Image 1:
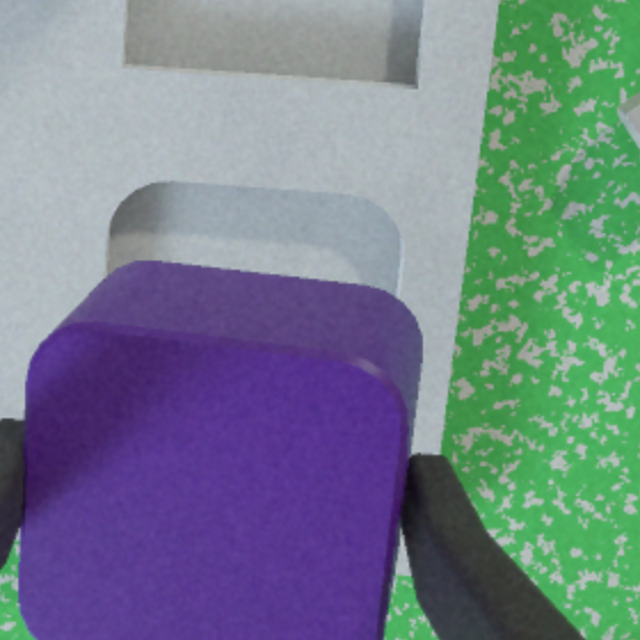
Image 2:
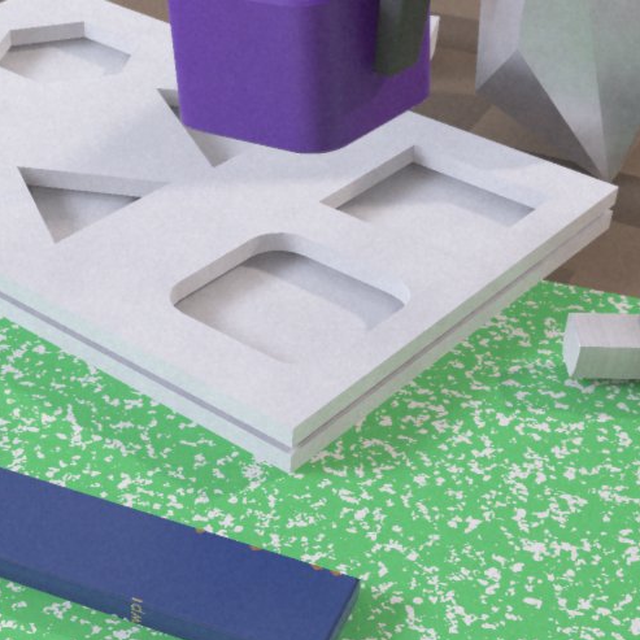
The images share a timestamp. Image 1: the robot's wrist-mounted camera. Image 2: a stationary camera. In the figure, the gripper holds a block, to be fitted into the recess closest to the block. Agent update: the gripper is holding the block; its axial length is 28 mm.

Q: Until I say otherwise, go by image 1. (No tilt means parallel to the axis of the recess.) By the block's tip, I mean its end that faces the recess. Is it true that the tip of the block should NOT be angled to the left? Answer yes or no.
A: no
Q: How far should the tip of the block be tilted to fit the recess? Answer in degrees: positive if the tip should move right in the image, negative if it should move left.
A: -8.5°
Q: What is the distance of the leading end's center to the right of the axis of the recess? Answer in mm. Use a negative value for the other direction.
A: 0.4
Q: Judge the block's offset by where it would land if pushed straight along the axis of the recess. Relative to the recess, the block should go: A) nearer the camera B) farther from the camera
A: B
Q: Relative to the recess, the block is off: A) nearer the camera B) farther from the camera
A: A
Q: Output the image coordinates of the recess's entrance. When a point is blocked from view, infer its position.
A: [247, 331]
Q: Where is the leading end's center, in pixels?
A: [245, 429]
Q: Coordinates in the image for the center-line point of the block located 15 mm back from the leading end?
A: [224, 474]
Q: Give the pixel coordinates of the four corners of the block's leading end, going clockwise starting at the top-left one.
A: [100, 258], [424, 296], [387, 596], [85, 549]
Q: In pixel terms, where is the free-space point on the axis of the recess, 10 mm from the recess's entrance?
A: [246, 351]
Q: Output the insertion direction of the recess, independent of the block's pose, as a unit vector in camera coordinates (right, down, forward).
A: [0.08, -0.31, 0.95]
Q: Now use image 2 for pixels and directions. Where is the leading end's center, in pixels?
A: [305, 108]
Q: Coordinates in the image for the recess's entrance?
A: [290, 294]
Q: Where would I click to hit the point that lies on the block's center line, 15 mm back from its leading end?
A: [301, 34]
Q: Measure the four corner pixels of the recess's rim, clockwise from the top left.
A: [152, 297], [275, 224], [426, 290], [307, 375]
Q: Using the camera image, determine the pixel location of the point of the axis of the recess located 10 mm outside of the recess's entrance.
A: [292, 255]
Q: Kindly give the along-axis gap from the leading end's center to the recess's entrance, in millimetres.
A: 44.1
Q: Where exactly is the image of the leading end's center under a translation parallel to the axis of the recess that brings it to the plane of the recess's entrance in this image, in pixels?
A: [293, 293]
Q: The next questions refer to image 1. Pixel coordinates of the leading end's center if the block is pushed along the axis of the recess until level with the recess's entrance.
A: [249, 325]
